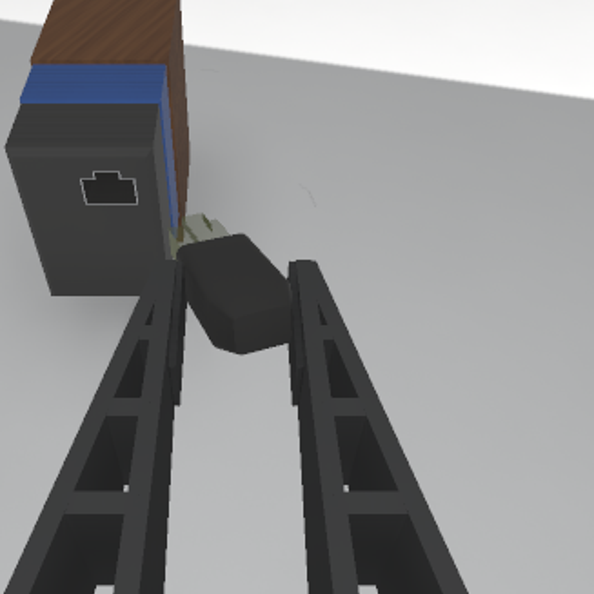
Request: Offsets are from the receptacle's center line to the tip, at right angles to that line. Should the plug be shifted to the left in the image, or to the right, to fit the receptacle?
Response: It should be shifted to the left.

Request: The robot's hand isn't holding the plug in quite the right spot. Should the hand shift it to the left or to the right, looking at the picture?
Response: It should shift it to the left.

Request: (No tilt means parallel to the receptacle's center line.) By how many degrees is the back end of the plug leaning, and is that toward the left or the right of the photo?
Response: 16°, toward the right.

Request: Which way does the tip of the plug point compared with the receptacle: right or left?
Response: Left

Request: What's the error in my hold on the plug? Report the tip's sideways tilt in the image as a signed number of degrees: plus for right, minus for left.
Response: -16°

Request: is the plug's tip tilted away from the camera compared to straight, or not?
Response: yes
